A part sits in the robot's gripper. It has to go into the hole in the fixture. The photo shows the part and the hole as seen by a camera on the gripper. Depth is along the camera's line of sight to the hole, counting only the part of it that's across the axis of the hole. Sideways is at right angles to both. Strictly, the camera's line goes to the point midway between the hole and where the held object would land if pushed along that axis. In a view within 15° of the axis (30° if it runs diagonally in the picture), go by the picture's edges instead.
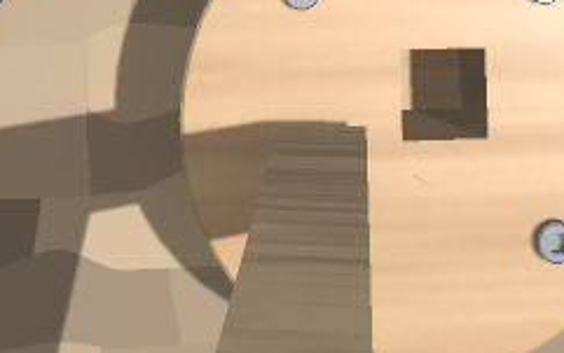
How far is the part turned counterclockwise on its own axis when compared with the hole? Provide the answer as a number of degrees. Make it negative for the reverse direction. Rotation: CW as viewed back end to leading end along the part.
-2
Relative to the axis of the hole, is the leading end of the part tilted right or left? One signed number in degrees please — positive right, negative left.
6
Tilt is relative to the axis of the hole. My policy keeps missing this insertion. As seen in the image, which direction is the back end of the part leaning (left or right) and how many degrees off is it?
Left, 6 degrees
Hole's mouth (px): (444, 93)
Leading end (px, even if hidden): (321, 169)
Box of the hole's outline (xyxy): [399, 47, 488, 141]
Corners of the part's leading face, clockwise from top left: (284, 127), (361, 130), (359, 212), (282, 209)
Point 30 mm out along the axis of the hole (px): (514, 173)
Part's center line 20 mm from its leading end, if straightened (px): (341, 235)
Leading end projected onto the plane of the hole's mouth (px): (319, 163)
